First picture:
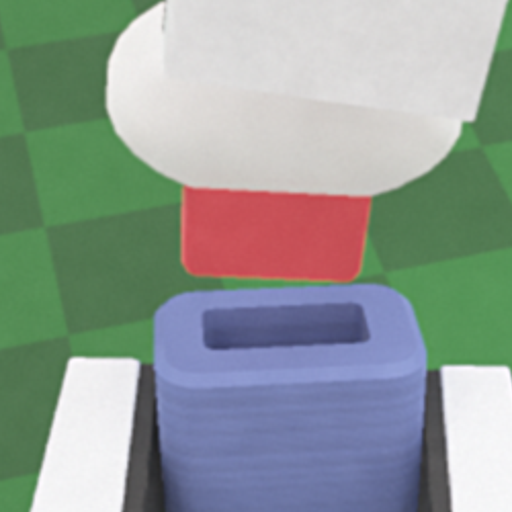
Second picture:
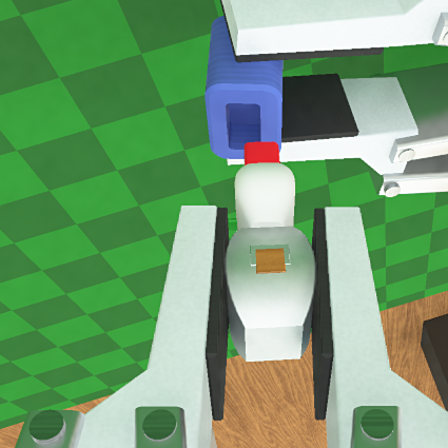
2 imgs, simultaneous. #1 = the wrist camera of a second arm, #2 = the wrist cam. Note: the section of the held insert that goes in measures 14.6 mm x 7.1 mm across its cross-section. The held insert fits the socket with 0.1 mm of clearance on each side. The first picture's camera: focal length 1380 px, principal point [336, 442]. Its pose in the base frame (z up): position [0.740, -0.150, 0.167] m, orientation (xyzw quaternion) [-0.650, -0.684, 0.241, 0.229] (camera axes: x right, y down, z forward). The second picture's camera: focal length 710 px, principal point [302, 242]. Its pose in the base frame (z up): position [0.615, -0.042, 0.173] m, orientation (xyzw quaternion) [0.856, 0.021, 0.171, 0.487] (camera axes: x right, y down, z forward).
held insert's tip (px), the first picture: [269, 256]
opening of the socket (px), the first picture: [285, 325]
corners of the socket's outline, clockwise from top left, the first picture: [200, 309], [361, 301], [372, 342], [203, 350]
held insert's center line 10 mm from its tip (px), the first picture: [280, 148]
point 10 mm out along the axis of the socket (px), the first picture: [284, 224]
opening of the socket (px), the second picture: [243, 127]
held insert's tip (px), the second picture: [261, 165]
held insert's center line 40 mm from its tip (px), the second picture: [272, 328]
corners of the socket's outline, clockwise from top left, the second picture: [224, 103], [260, 104], [261, 150], [228, 149]
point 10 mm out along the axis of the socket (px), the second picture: [241, 163]
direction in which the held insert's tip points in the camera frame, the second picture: [-0.09, -0.79, 0.61]
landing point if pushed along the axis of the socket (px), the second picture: [262, 132]
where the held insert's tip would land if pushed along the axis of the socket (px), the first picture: [271, 349]
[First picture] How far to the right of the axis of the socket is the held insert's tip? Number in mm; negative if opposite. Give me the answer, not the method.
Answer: -1
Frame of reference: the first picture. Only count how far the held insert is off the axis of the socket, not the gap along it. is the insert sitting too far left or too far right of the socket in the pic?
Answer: too far left
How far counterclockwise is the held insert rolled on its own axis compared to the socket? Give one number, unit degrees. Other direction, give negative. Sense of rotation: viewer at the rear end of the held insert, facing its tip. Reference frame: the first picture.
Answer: -1
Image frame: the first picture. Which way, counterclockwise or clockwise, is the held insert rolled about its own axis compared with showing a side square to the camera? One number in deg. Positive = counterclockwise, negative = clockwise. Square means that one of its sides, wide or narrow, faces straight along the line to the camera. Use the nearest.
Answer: 7
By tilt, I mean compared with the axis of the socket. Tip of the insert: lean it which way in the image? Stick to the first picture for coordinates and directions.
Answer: Right
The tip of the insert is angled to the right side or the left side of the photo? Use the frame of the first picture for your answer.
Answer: It is angled to the left side.
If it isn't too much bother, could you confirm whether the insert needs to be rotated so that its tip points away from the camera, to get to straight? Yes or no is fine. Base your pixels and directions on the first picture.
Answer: No
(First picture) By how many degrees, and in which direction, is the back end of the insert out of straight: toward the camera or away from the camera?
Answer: 4°, toward the camera
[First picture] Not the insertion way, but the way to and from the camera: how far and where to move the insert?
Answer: 4 mm farther from the camera
